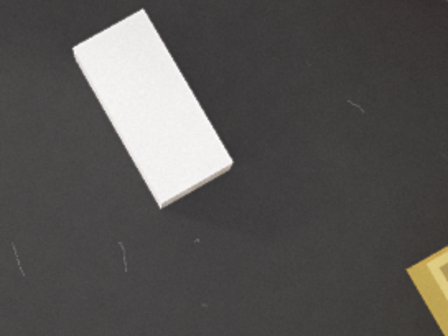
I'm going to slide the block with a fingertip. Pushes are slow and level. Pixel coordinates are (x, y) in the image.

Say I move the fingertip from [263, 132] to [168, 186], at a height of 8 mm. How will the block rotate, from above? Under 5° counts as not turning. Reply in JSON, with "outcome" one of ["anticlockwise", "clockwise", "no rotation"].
{"outcome": "clockwise"}
